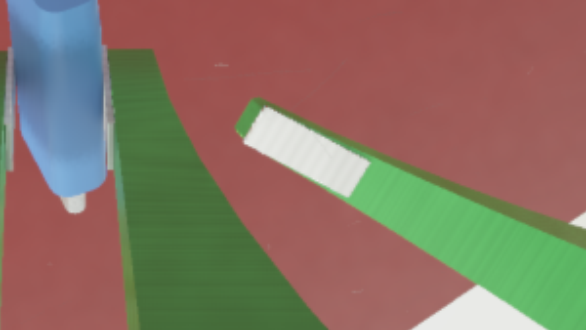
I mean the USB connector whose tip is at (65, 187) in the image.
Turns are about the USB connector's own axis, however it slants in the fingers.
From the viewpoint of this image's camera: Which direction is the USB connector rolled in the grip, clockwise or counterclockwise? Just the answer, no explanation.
counterclockwise
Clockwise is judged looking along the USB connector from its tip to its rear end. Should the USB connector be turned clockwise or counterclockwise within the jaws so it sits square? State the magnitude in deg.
23° counterclockwise
